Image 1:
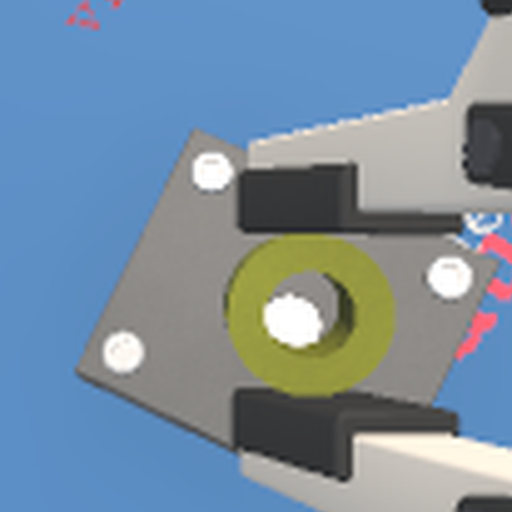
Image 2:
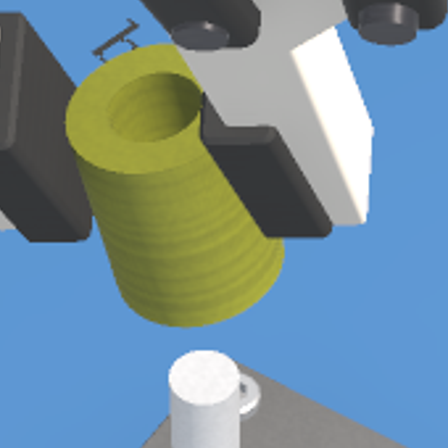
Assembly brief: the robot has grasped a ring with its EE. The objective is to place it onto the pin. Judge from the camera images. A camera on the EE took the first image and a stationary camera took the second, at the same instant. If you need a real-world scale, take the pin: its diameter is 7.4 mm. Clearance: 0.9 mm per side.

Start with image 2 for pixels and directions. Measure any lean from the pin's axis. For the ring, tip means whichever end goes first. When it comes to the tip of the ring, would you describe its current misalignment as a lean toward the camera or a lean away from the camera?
Toward
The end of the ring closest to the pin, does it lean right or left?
It leans right.
